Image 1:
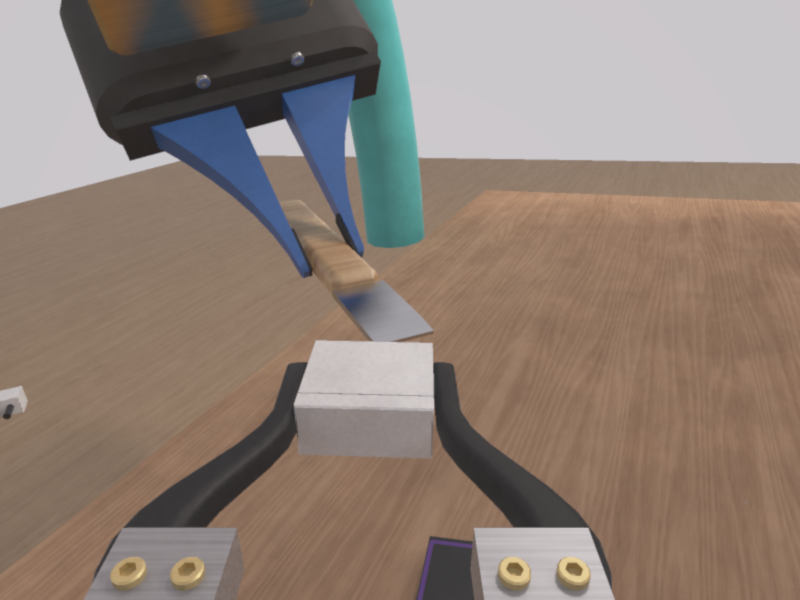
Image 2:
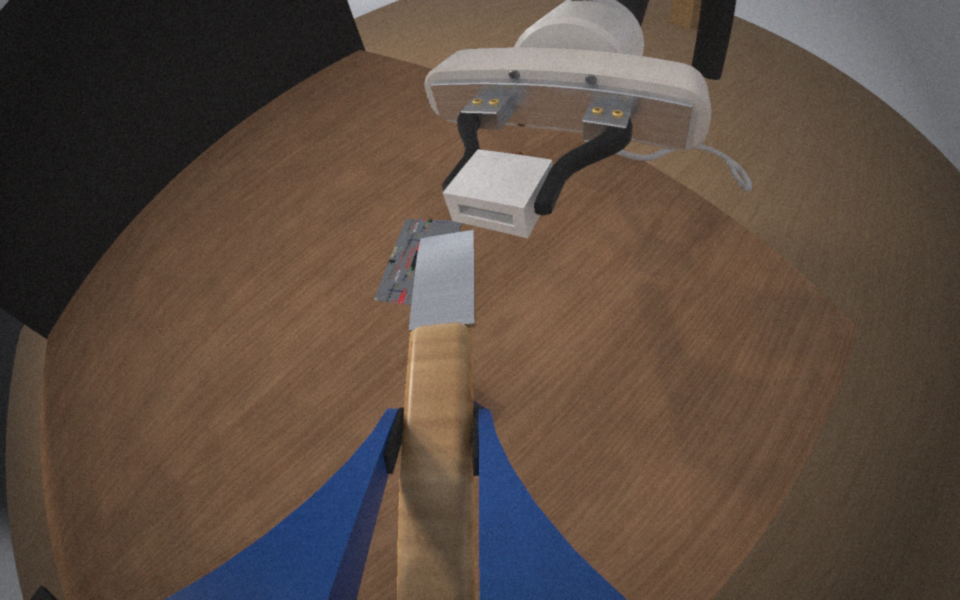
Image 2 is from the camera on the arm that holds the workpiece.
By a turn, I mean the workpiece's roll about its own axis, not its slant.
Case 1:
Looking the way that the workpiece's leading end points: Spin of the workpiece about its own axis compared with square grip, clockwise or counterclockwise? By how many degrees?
counterclockwise, 10°

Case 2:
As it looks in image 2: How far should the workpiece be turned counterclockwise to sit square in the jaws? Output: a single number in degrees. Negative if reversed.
-10
